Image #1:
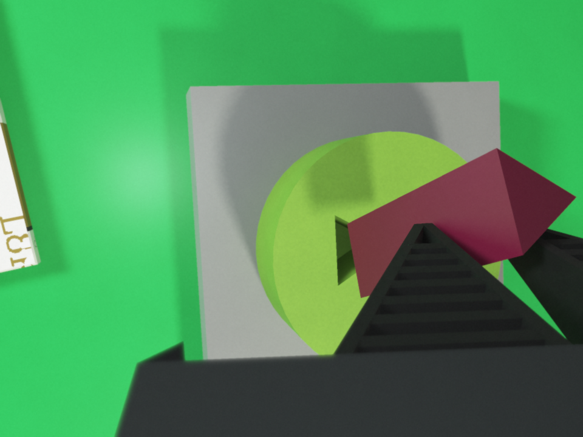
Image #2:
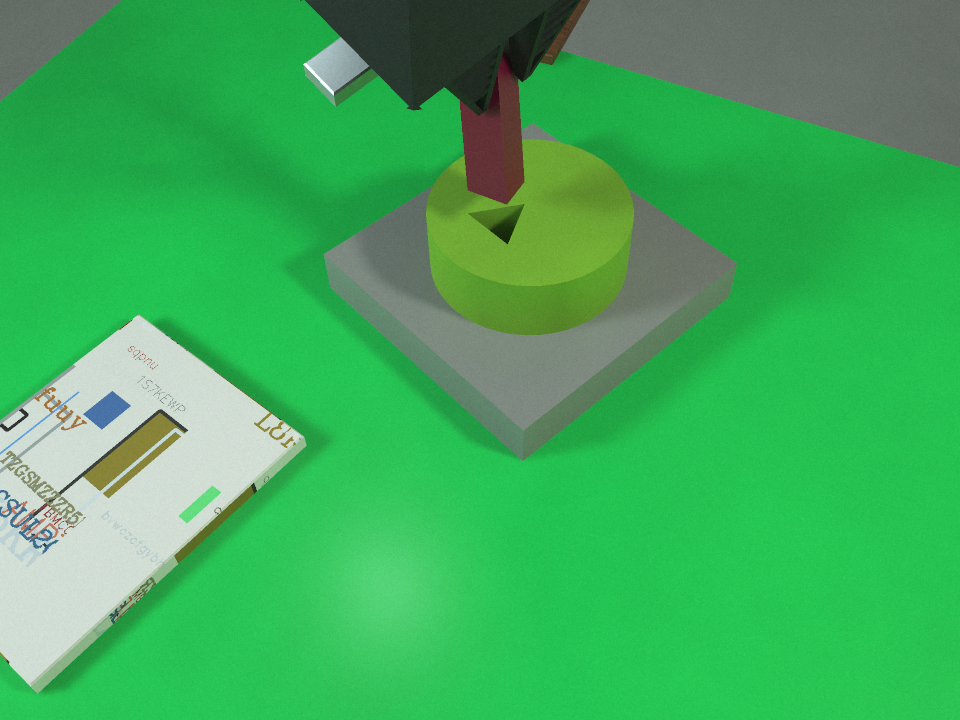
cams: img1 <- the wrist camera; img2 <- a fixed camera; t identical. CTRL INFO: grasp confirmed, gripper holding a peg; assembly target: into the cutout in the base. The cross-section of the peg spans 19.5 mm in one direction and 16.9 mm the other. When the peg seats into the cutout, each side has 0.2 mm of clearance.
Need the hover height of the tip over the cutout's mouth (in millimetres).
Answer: 14.1 mm
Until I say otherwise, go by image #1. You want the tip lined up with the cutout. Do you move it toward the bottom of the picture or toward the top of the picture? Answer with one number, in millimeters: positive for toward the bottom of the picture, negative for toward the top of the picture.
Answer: -1.0
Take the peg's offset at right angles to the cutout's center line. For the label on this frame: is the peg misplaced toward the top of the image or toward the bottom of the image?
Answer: Bottom
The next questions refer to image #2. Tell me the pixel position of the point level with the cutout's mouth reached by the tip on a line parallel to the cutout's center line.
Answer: [499, 222]
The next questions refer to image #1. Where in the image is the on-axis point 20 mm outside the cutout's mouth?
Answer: [383, 258]
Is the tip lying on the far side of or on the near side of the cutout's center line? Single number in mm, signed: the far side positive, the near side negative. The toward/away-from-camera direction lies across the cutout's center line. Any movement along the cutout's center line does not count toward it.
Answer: -0.4
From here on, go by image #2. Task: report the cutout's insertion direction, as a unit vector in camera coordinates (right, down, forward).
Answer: [0.02, 0.61, 0.79]
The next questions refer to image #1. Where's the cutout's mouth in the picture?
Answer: [355, 249]
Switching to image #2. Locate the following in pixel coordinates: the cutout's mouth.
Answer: [500, 220]
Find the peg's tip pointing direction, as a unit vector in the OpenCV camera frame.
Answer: [0.08, 0.85, 0.51]
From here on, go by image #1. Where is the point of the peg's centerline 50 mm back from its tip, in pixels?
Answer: [514, 206]
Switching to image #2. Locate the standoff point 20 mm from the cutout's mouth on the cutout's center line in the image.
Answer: [499, 176]
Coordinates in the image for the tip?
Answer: [499, 192]
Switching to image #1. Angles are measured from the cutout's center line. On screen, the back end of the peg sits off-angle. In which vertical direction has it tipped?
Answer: Up
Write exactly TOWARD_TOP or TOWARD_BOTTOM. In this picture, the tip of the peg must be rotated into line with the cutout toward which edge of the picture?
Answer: TOWARD_TOP
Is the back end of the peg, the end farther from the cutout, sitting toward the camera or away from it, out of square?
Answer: Away from it
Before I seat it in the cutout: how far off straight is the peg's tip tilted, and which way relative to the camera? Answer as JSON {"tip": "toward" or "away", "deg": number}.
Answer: {"tip": "toward", "deg": 4}
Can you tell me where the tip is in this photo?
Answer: [372, 258]
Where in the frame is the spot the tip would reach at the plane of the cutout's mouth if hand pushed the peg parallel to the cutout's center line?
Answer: [353, 251]
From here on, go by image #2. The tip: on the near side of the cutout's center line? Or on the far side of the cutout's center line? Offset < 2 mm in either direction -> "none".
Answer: none
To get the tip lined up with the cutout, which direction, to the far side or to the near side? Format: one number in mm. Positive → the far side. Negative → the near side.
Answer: 1.1
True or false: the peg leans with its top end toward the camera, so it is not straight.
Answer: False
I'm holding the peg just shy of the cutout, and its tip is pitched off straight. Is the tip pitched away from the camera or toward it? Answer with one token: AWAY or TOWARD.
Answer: TOWARD
